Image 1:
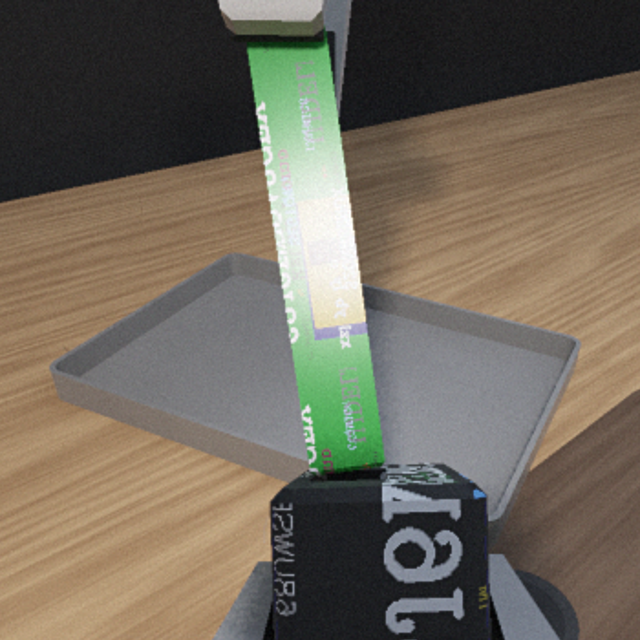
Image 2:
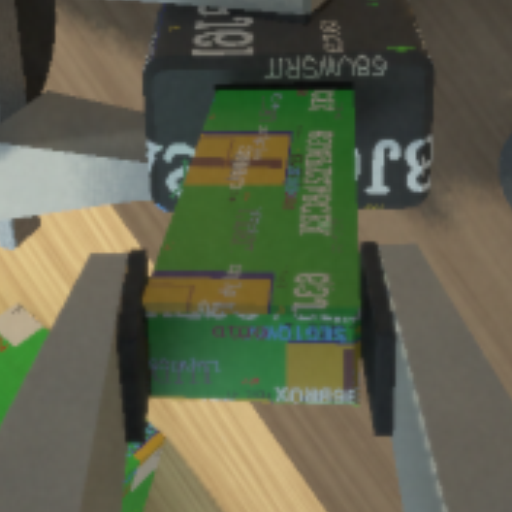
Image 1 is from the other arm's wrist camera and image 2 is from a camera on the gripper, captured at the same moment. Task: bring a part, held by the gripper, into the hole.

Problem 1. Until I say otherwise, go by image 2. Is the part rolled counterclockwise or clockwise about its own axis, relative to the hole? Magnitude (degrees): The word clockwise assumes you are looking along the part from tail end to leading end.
0.0°
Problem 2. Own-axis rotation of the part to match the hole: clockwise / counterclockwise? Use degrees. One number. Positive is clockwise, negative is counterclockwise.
0.0
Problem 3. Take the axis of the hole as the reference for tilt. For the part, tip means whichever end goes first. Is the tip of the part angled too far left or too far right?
Too far right
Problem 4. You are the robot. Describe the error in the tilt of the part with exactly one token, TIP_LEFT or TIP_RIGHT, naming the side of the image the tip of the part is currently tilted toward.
TIP_RIGHT
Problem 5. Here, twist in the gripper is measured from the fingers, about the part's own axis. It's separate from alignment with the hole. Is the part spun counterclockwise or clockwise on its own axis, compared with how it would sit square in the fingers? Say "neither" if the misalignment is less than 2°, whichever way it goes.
neither
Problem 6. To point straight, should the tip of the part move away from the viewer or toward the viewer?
toward
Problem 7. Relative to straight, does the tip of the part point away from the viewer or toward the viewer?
away
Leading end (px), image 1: (350, 462)
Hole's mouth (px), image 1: (350, 474)
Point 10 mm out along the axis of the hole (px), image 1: (349, 424)
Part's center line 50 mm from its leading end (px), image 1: (314, 204)
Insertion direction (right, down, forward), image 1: [0.03, 1.00, 0.02]
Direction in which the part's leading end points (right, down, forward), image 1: [0.14, 0.99, 0.09]
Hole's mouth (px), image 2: (284, 115)
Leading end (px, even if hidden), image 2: (285, 121)
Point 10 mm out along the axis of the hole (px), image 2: (285, 138)
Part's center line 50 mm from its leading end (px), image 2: (269, 232)
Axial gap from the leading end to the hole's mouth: 3 mm
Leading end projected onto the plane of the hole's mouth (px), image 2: (285, 115)
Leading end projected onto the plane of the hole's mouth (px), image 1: (351, 474)
